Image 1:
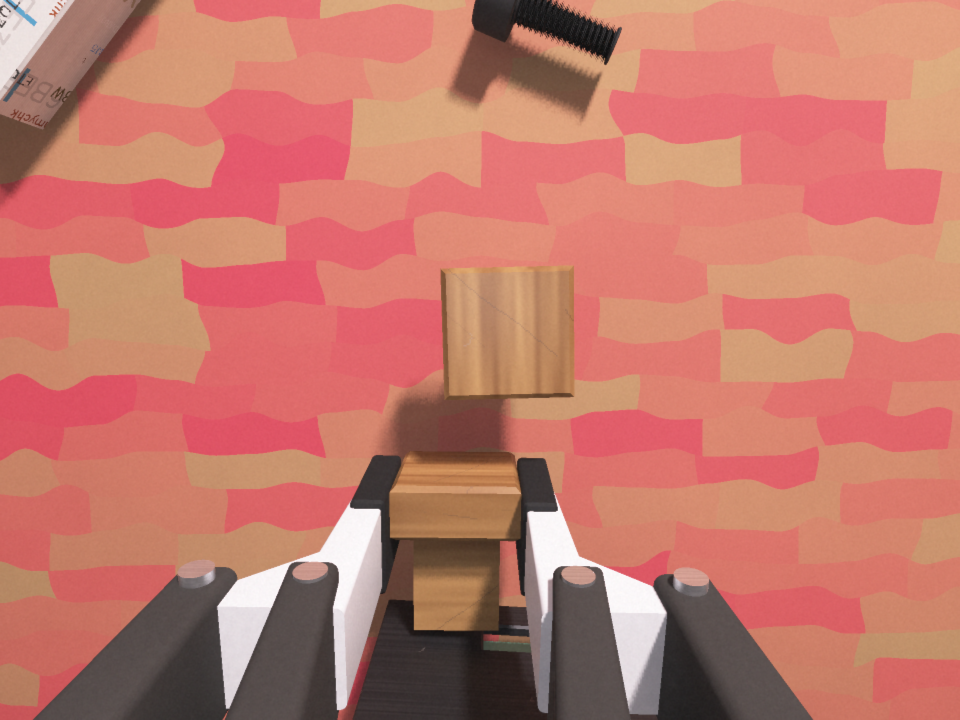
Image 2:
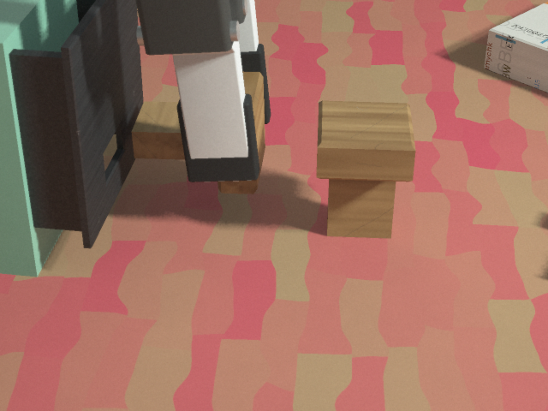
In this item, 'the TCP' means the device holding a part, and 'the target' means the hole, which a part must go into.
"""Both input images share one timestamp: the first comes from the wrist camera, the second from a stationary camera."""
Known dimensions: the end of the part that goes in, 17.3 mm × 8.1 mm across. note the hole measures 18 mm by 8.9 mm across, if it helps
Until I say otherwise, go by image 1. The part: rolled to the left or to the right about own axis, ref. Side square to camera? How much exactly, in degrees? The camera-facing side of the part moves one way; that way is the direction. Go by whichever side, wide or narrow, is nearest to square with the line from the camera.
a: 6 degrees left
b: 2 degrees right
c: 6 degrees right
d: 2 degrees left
d
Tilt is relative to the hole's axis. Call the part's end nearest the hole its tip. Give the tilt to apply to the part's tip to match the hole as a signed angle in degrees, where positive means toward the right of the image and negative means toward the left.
-3°
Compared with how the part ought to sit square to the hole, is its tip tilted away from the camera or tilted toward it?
Away from the camera
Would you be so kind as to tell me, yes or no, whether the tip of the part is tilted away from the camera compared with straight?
Yes
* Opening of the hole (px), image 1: (526, 638)
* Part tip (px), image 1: (457, 619)
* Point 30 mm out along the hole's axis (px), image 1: (536, 500)
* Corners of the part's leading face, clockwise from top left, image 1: (418, 608), (497, 609), (498, 630), (413, 629)
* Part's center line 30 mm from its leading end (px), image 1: (458, 482)
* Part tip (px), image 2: (139, 129)
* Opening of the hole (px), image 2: (114, 151)
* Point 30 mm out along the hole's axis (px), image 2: (228, 160)
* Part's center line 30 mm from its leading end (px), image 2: (248, 132)
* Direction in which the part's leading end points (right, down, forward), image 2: [-1.00, -0.03, 0.08]
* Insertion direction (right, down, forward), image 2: [-0.99, -0.08, 0.10]
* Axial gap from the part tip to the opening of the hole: 3 mm
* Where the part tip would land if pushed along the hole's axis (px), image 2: (129, 128)
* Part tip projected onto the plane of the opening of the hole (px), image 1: (456, 631)
